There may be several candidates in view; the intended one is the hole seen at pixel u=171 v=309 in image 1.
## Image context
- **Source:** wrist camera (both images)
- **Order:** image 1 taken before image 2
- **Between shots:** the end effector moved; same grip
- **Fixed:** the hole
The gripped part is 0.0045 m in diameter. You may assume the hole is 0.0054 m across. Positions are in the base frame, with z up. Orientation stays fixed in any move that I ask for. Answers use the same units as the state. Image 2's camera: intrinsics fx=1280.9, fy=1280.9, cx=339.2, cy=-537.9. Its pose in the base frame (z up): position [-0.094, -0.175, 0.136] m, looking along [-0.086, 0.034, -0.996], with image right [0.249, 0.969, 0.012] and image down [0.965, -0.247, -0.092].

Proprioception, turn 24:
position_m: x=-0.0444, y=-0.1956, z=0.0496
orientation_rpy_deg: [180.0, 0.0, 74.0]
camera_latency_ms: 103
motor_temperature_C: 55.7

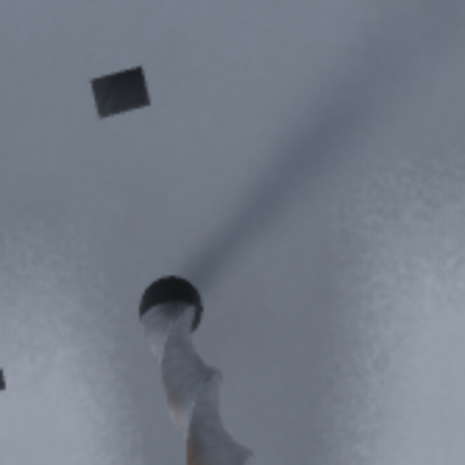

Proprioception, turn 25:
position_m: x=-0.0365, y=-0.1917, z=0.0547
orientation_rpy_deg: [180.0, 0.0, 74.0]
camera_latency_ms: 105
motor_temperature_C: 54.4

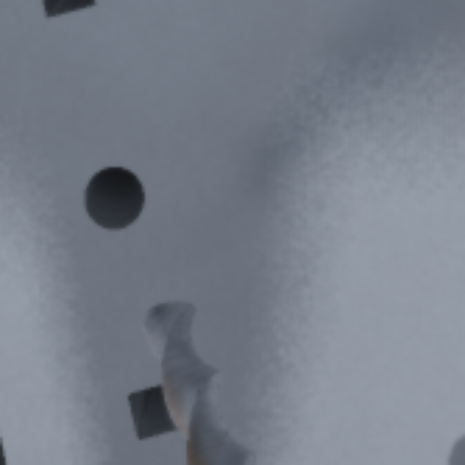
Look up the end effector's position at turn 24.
x=-0.0444, y=-0.1956, z=0.0496
